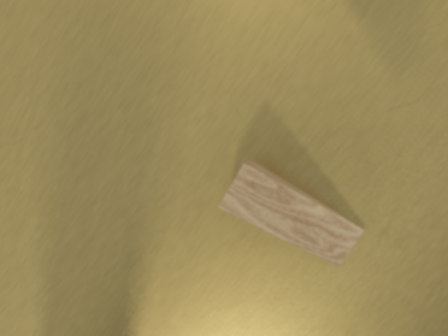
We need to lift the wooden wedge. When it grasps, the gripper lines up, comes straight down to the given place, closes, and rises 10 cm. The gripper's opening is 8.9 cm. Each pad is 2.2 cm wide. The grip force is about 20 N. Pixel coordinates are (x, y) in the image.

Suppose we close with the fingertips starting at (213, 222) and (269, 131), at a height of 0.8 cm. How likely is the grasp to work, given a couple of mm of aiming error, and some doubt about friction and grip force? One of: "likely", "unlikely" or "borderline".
likely
